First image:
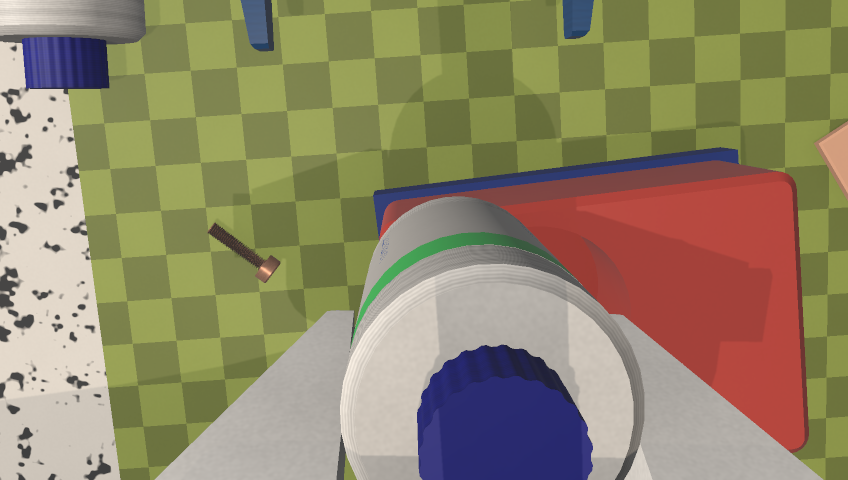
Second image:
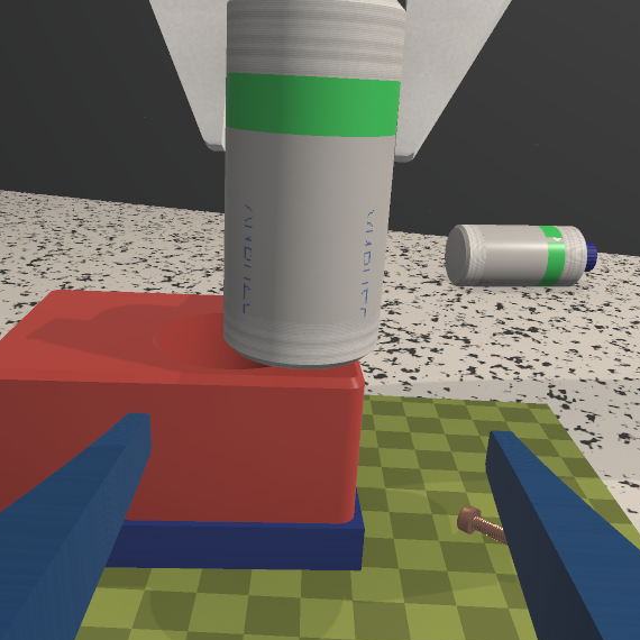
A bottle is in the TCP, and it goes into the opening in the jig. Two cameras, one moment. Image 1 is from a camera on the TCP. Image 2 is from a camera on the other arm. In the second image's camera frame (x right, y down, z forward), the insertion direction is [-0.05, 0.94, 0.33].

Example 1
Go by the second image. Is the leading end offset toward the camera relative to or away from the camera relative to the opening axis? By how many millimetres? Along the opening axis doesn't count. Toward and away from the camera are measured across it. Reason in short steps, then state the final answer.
The second image: leading end at (300, 342), opening at (233, 338)
The first image: leading end at (456, 283), opening at (537, 319)
Let g be the gap along the axis, d the offset away from the second image's camera, and s the offset to the right in the second image
s ≈ 17.5 mm
In the second image it looks -0.9 mm out along the axis: 0.94 g + 0.35 d - 0.02 s = -0.9
In the first image it looks -16.0 mm out along the axis: 0.3 g + 0.87 d - 0.4 s = -16.0
Solving: g = 3.7 mm, d = -11.6 mm
So: Toward, 11.6 mm
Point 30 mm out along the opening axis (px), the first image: (561, 359)
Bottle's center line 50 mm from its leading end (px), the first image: (474, 349)
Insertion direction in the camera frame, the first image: [-0.02, -0.16, 0.99]
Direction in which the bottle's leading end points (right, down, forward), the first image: [-0.02, -0.16, 0.99]
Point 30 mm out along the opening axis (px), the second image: (235, 229)
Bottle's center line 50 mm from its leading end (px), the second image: (310, 142)
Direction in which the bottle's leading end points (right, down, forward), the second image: [-0.05, 0.94, 0.33]
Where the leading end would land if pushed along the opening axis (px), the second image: (299, 356)
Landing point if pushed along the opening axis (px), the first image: (455, 279)
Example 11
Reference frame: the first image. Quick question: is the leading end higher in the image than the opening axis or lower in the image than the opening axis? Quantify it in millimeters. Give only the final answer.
Higher, 9.5 mm
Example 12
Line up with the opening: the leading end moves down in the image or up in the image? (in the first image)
Down
